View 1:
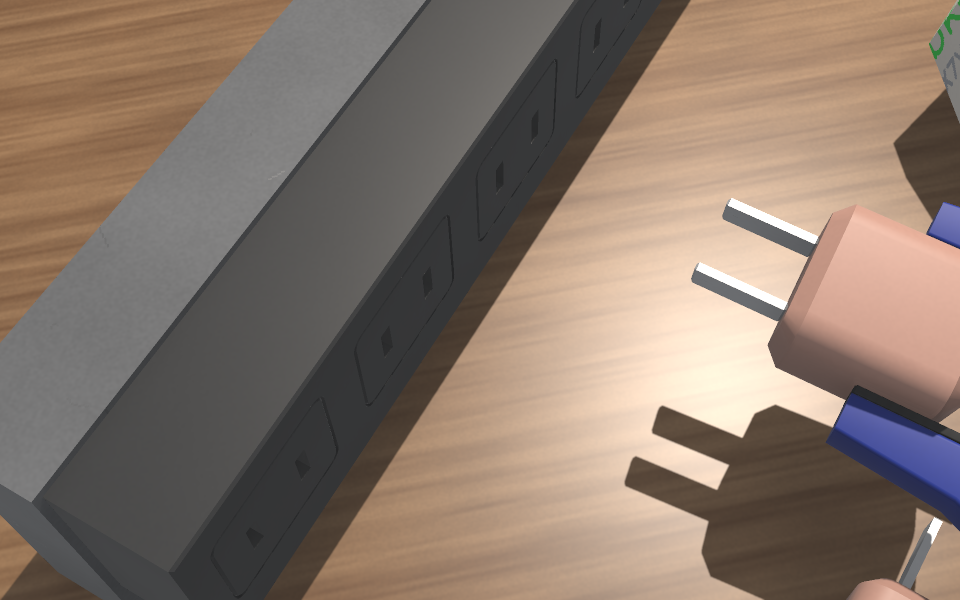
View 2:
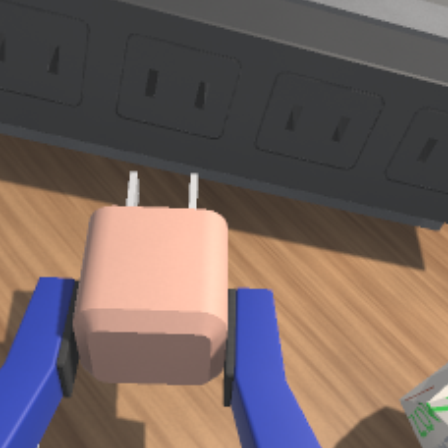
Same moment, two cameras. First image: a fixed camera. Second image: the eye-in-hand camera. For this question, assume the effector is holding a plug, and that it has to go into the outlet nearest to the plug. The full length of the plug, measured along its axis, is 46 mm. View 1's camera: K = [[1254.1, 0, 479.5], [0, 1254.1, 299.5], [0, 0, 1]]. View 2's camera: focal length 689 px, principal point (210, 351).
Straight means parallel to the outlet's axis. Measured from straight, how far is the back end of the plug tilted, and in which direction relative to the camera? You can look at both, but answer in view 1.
5°, away from the camera
